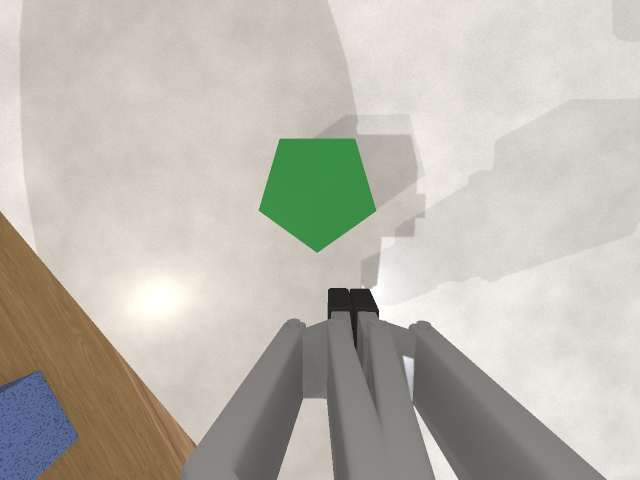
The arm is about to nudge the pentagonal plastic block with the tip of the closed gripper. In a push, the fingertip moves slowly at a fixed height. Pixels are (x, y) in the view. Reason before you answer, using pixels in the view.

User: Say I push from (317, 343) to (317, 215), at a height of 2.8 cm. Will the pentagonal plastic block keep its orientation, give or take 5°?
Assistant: Center of mass: (318, 192)
The line of the push goes through the center of mass.
That leaves almost no lever to turn it.
Answer: Yes
